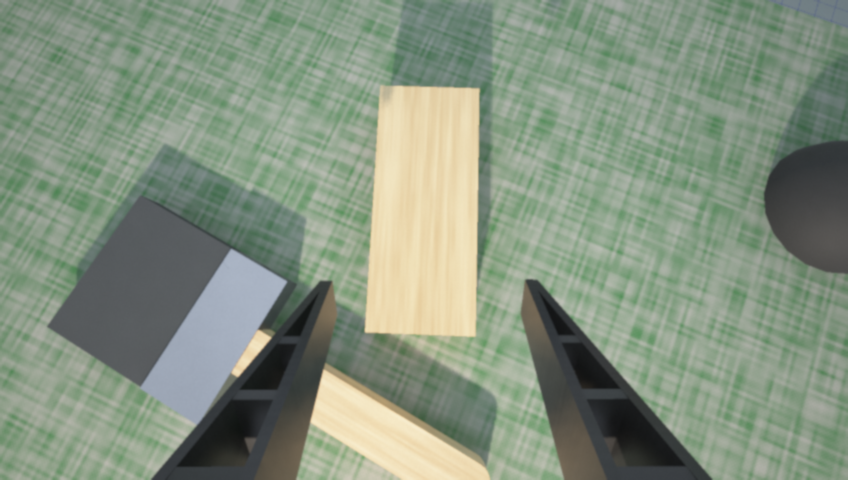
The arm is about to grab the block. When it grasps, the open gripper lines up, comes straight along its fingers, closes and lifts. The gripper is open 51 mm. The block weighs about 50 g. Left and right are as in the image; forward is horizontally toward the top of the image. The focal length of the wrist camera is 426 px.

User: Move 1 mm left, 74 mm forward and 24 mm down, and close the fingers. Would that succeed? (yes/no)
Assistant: no
